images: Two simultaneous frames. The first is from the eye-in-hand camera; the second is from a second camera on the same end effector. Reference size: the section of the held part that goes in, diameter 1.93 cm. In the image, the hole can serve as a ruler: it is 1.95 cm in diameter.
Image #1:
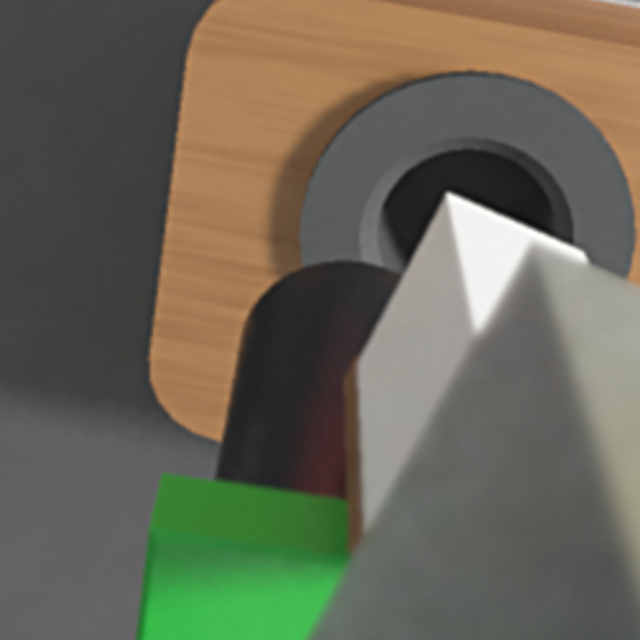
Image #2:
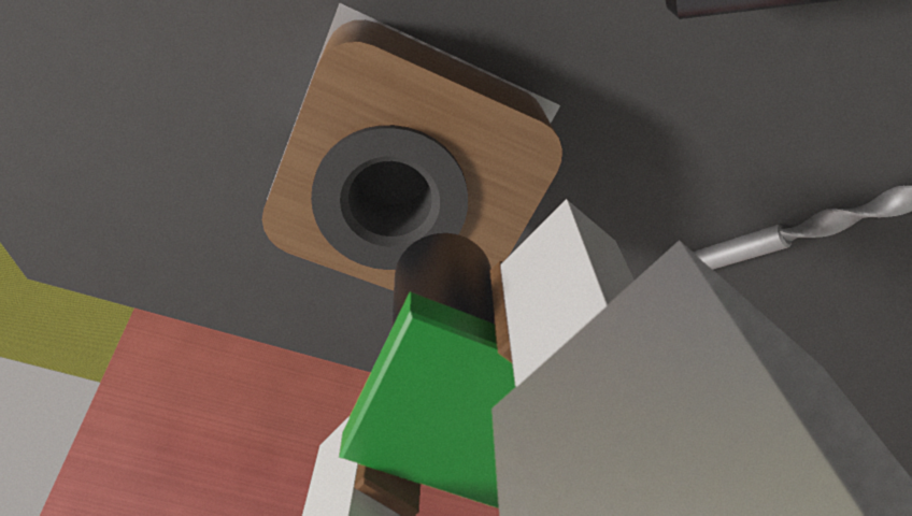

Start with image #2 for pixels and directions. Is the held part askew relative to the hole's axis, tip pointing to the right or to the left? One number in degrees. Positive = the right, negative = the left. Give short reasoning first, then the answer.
Tip at [443, 274]
30 mm back along its center line: [451, 353]
If it were straight, that would be at [451, 370]
The difference has a component of 0.4 px to the left
At about 6.22 px/mm, that's 0.4 / 6.22 = 0.1 mm
Its tail end leans asin(0.1 / 30) = 0° that way
Final answer: 0

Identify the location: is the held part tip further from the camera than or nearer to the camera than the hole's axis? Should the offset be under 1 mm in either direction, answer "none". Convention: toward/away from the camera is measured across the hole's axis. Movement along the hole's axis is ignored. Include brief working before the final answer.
Image #2: tip at [443, 274], hole at [390, 203]
Image #1: tip at [346, 343], hole at [466, 240]
Let g be the gap along the axis, d the offset away from image #2's camera, and s the offset to the right in image #2
s ≈ 11.0 mm
In image #2 it looks 13.5 mm out along the axis: 0.43 g + 0.9 d - 0.07 s = 13.5
In image #1 it looks 9.0 mm out along the axis: 0.35 g - 0.92 d + 0.18 s = 9.0
Solving: g = 27.4 mm, d = 2.8 mm
Final answer: Further

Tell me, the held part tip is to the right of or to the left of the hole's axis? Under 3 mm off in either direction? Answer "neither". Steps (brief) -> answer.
Tip at [443, 274], hole at [390, 203]
Gap along the axis ≈ 27.4 mm
Pushed straight in, it lands at [437, 213]
Its miss has a component of 47.3 px to the right
Scale that way ≈ 4.31 px/mm
Offset = 47.3 / 4.31 = 11.0 mm
Final answer: Right

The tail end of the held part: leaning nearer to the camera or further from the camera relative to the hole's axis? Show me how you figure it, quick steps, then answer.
If it were straight, the held part would be seen about 32° from end-on
It's seen about 25° from end-on
Its tail end leans 32 - 25 = 7° nearer to the camera, so its tip points further from the camera
Final answer: Nearer
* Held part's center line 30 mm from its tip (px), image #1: [333, 547]
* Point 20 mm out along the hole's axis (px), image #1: [468, 313]
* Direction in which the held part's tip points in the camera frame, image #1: [0.04, -0.52, 0.85]
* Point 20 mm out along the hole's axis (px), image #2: [388, 245]
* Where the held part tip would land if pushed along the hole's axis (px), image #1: [361, 240]

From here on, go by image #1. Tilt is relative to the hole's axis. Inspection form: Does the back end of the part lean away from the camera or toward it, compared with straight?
The back end leans 6° away from the camera.

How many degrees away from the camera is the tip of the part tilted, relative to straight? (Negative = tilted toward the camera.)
-6°

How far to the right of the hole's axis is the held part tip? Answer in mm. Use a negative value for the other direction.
-11.3

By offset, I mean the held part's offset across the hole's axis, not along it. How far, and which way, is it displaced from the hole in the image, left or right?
11.3 mm left
